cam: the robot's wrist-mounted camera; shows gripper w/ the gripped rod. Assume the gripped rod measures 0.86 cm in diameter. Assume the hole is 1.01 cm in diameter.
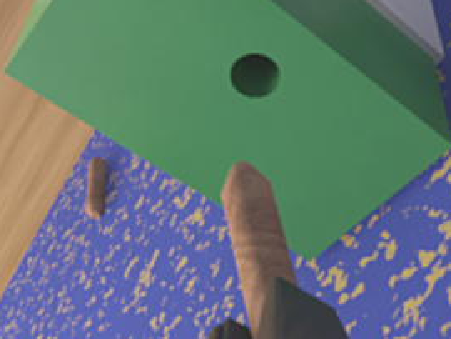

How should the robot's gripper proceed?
Tilt the gripped rod's back end 13° left and 10° to the near side, pivoting on its tip. Move the gripped rod 2 mm right. Then slide it straight in.

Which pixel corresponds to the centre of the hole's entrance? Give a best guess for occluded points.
[255, 76]

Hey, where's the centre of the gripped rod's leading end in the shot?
[241, 168]

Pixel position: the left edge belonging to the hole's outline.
[229, 74]

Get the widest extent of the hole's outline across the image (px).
51 px

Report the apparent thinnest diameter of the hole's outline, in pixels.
44 px

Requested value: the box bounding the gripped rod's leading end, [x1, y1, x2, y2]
[230, 161, 252, 176]

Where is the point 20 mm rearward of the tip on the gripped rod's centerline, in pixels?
[263, 263]

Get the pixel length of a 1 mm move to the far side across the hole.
4.4

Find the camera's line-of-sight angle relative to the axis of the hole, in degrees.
32°

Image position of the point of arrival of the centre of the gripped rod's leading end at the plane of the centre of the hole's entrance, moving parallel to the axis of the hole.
[247, 73]
